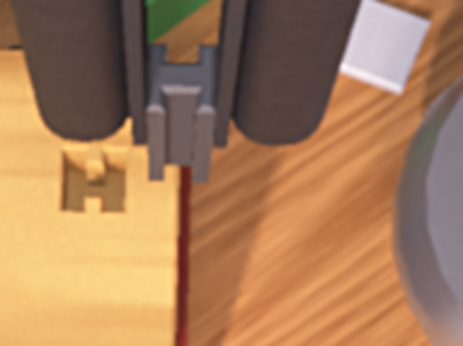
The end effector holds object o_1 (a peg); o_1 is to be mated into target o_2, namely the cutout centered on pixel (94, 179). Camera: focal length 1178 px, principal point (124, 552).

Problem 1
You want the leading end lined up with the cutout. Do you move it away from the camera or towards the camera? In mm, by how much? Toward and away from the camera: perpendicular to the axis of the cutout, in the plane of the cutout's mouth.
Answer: away, 1.6 mm

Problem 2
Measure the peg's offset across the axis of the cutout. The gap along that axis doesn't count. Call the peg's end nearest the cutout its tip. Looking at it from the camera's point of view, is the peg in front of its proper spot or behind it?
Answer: front

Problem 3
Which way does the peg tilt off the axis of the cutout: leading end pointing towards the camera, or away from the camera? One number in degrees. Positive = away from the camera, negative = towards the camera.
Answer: 5

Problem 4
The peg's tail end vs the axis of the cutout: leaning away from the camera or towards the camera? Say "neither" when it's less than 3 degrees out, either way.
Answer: towards

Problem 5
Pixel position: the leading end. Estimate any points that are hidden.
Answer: (179, 154)

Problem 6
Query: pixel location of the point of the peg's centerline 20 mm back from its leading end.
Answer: (181, 92)

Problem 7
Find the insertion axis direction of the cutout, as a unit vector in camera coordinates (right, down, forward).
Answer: [0.02, 0.12, 0.99]

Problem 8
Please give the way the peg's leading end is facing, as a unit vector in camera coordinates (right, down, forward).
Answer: [0.03, 0.04, 1.00]

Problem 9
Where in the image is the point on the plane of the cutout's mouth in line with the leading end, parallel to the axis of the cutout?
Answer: (177, 186)
